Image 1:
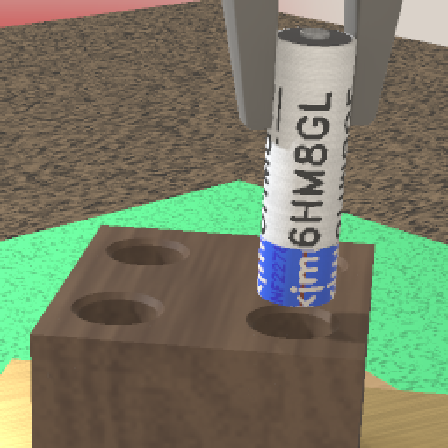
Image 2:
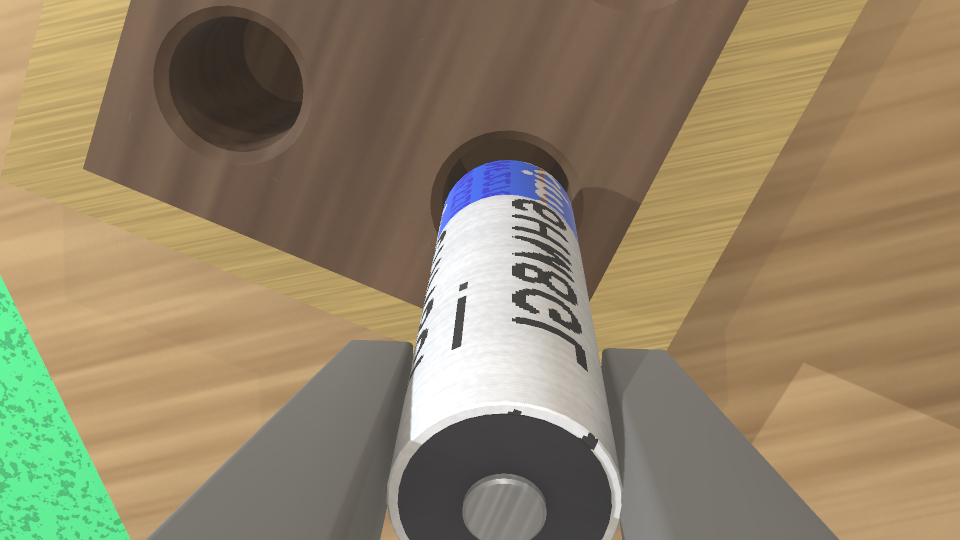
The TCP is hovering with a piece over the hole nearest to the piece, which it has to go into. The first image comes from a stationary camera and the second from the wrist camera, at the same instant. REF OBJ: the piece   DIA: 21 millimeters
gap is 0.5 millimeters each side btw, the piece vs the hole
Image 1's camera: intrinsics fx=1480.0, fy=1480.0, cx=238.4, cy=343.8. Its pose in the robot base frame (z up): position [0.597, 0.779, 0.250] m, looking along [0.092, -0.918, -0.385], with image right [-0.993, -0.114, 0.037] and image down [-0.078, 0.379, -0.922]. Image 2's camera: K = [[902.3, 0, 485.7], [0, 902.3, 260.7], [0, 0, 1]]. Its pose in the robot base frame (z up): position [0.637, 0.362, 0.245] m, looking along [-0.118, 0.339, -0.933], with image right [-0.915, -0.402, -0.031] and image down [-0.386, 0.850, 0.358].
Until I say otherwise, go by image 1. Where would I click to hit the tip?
(295,293)

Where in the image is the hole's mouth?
(293,321)

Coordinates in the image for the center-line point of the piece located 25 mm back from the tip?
(302,205)

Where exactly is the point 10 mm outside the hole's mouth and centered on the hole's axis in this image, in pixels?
(294,286)

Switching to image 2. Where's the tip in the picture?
(507,222)

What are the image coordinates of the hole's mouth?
(506,206)

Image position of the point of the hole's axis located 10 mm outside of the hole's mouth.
(506,225)

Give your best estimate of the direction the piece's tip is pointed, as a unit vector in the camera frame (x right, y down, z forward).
[0.03, -0.40, 0.92]

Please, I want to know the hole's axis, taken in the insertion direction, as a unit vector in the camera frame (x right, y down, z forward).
[0.03, -0.36, 0.93]

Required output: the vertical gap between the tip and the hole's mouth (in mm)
8.3

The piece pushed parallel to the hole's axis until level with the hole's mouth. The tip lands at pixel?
(508,206)

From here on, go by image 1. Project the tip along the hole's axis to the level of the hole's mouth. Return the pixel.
(294,321)

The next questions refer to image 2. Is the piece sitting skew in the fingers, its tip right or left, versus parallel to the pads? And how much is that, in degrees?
1 degree left

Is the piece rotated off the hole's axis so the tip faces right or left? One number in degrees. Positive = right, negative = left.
0

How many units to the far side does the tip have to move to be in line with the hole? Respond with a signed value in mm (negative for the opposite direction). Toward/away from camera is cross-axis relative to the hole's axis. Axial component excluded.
-0.2

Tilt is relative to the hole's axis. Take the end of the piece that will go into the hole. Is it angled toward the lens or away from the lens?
Toward the lens

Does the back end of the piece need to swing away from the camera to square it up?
No
